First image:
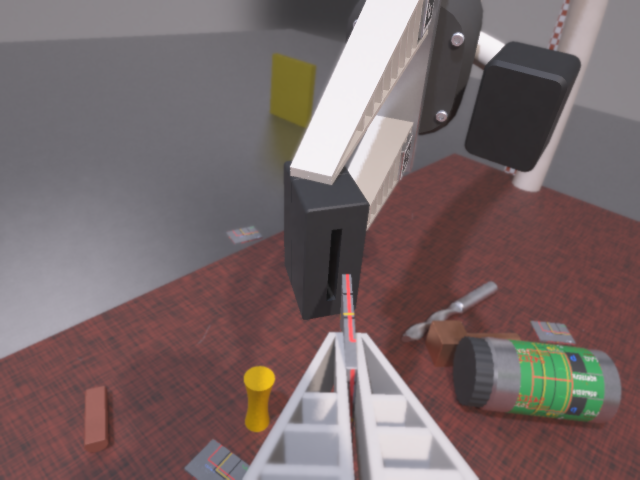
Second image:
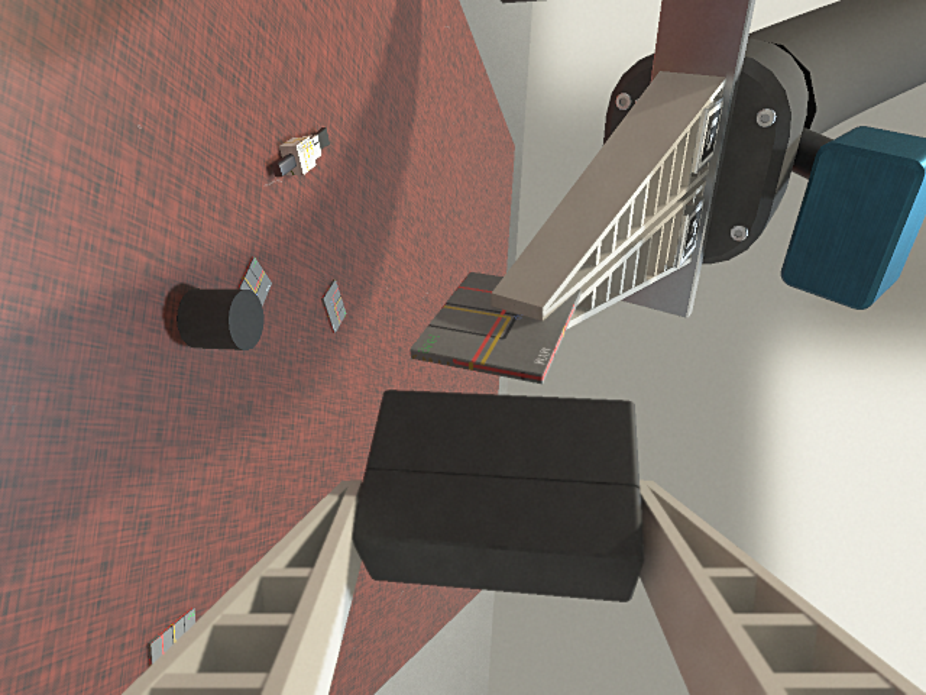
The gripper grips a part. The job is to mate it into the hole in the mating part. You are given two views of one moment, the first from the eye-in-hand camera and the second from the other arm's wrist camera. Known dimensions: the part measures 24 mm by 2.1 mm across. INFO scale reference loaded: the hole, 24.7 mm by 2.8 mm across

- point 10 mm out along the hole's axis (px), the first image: (345, 294)
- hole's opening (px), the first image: (333, 267)
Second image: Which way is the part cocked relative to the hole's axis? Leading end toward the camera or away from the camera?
toward
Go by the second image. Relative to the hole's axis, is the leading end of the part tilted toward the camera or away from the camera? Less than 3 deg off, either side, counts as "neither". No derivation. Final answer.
toward
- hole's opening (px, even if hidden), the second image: (507, 422)
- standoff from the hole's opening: 11.0 mm
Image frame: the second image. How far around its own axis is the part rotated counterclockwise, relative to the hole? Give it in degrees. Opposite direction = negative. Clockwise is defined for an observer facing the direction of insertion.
0
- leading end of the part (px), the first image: (344, 315)
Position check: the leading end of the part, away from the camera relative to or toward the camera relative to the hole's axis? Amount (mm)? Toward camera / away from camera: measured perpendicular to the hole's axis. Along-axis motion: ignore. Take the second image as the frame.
away, 0.9 mm
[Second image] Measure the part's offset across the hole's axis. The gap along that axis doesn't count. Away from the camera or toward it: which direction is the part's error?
Away from the camera.
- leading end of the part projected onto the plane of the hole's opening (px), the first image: (331, 285)
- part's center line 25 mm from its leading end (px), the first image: (347, 389)
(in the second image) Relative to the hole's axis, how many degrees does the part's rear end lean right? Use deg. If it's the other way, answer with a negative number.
14
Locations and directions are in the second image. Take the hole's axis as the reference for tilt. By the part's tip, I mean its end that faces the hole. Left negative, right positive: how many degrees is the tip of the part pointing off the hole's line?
-14°
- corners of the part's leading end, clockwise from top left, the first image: (342, 273), (351, 274), (346, 353), (338, 353)
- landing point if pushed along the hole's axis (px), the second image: (466, 421)
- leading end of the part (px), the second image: (474, 366)
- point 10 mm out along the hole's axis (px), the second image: (511, 372)
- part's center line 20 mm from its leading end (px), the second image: (507, 311)
